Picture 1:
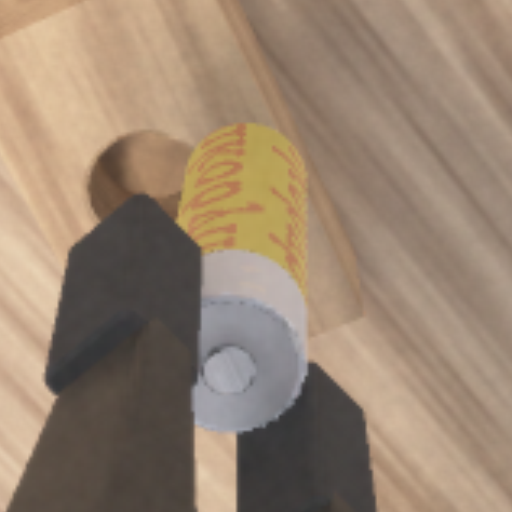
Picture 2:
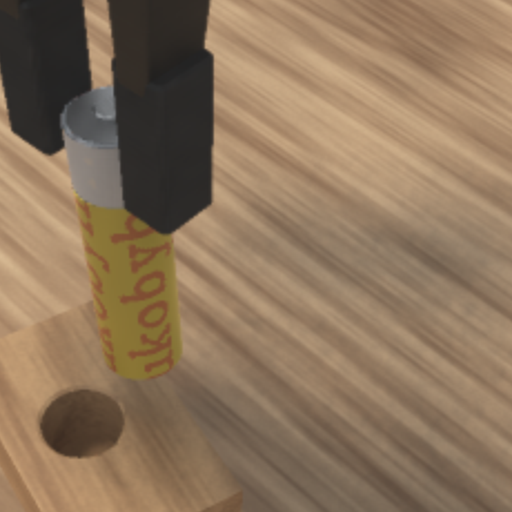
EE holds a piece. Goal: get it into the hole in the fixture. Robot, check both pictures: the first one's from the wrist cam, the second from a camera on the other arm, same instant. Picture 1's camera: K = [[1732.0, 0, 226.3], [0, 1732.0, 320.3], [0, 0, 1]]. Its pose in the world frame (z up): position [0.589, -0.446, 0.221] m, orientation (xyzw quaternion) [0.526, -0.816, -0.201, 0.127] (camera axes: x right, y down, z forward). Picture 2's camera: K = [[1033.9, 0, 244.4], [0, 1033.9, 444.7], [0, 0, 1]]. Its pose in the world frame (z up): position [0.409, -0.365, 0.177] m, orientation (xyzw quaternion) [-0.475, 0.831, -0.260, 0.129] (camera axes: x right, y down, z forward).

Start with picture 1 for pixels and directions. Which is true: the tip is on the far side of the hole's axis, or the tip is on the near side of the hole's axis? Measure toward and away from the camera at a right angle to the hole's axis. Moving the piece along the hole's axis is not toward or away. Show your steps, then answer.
Picture 1: tip at [246, 179], hole at [148, 192]
Picture 2: tip at [143, 350], hole at [82, 421]
Let g be the gap along the axis, d the offset away from picture 1's camera, and s the offset to the right in picture 1
s ≈ 11.8 mm
In picture 1 it looks -2.8 mm out along the axis: 0.4 g + 0.92 d - 0.06 s = -2.8
In picture 2 it looks 10.7 mm out along the axis: 0.58 g - 0.8 d - 0.13 s = 10.7
Solving: g = 11.2 mm, d = -7.2 mm
=> Near side
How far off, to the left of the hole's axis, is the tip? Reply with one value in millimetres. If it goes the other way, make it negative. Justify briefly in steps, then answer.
Tip at [246, 179], hole at [148, 192]
Gap along the axis ≈ 11.2 mm
Pushed straight in, it lands at [245, 144]
Its miss has a component of 94.2 px right
Scale that way ≈ 8.01 px/mm
Offset = 94.2 / 8.01 = 11.8 mm
=> -11.8
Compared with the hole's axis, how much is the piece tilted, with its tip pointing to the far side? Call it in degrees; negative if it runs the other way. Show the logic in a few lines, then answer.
Tip at [246, 179]
50 mm back along its center line: [228, 366]
If it were straight, that would be at [249, 390]
The difference has a component of 22.0 px to the near side
At about 9.45 px/mm, that's 22.0 / 9.45 = 2.3 mm
Its tail end leans asin(2.3 / 50) = 3° that way, so its tip points to the far side
=> 3
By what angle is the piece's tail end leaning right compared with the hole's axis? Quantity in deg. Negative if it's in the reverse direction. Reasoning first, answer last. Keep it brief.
Tip at [246, 179]
50 mm back along its center line: [228, 366]
If it were straight, that would be at [249, 390]
The difference has a component of 21.9 px left
At about 10.83 px/mm, that's 21.9 / 10.83 = 2.0 mm
Its tail end leans asin(2.0 / 50) = 2° that way, so its tip points right
=> -2
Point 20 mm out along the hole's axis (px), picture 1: [141, 261]
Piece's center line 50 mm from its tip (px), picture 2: [111, 114]
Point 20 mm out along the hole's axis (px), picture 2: [70, 352]
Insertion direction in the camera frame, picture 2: [-0.03, 0.55, 0.83]
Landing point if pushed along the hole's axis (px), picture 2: [145, 388]
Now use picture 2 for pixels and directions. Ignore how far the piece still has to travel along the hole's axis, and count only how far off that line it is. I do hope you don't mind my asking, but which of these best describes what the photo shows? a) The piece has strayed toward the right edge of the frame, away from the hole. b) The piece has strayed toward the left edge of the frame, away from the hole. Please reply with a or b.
a
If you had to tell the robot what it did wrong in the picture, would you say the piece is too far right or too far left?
I'd say it's too far right.
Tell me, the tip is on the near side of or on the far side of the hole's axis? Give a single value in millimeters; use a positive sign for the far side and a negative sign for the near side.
5.9
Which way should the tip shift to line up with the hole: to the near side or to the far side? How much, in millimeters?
Near side, 5.9 mm
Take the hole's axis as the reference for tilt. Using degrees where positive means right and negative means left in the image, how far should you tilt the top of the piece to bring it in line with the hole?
2°
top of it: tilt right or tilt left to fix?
right
